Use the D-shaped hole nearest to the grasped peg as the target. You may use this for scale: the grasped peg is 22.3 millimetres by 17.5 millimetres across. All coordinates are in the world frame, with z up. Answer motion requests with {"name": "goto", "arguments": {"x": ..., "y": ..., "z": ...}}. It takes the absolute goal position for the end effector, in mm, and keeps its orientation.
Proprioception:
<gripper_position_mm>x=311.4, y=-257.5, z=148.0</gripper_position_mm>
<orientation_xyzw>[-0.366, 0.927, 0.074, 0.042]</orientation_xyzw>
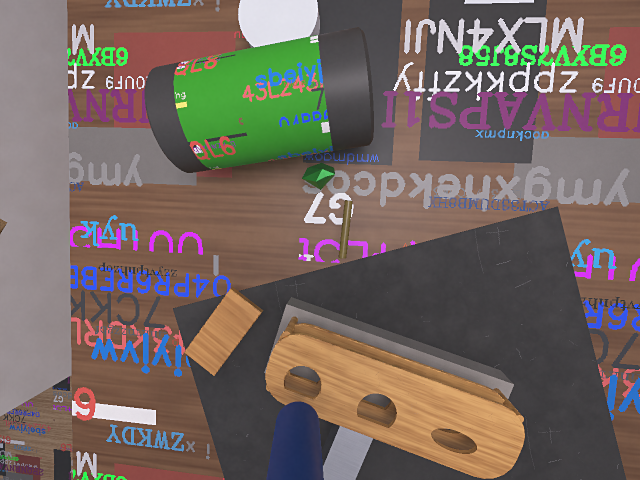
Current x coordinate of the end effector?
311.4 mm
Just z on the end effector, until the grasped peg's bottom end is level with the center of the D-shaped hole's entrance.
{"name": "goto", "arguments": {"x": 311.4, "y": -257.5, "z": 118.3}}
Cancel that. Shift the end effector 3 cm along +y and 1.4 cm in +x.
{"name": "goto", "arguments": {"x": 325.4, "y": -227.5, "z": 148.0}}
